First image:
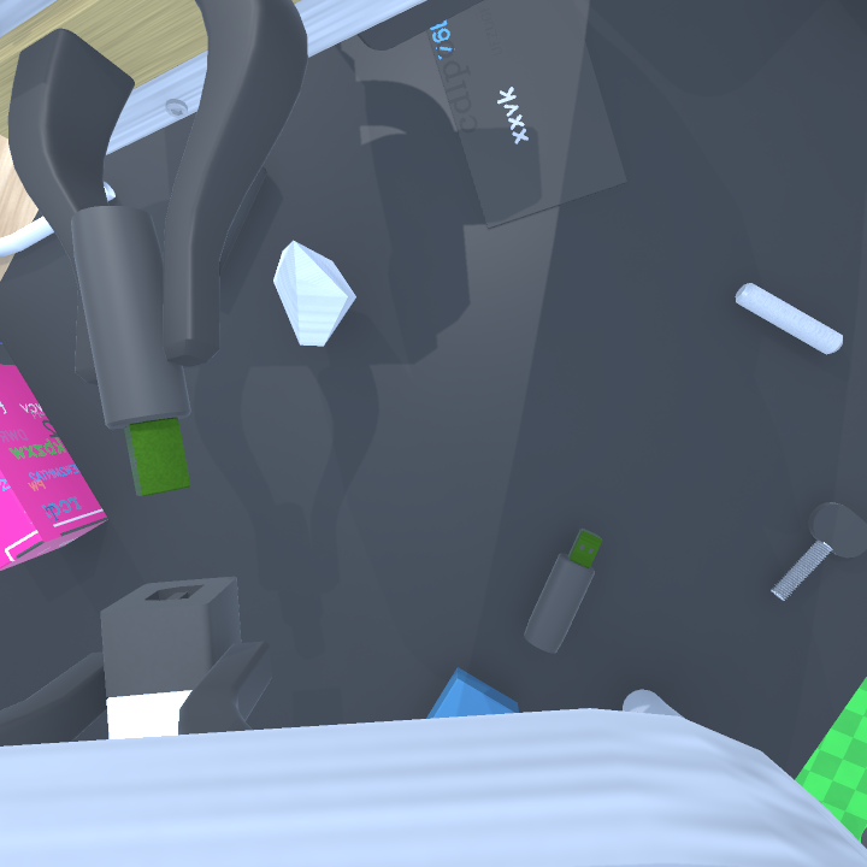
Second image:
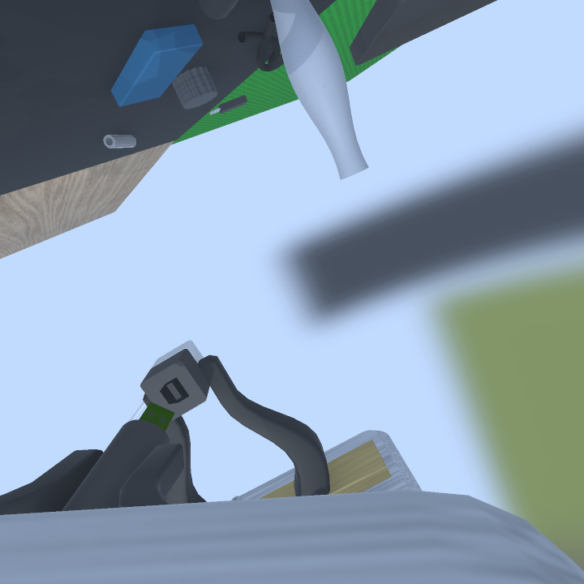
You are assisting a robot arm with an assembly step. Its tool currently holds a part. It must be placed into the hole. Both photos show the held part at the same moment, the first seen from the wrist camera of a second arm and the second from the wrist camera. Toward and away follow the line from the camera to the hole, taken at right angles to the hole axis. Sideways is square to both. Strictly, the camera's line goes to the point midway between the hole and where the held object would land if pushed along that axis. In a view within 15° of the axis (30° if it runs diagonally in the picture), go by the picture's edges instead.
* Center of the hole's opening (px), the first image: (174, 593)
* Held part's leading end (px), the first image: (162, 491)
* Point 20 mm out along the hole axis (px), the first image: (165, 474)
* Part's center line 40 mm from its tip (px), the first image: (119, 259)
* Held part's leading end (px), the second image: (158, 416)
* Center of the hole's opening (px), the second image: (173, 392)
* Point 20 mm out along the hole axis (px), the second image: (160, 421)
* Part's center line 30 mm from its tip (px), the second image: (116, 487)
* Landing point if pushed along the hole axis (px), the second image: (170, 391)
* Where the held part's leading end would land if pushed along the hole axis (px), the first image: (169, 592)

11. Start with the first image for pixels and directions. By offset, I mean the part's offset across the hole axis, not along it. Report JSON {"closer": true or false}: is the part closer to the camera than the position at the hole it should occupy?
{"closer": false}

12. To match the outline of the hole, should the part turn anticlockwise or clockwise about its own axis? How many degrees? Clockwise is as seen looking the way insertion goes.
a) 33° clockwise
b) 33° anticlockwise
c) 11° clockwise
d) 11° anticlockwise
a
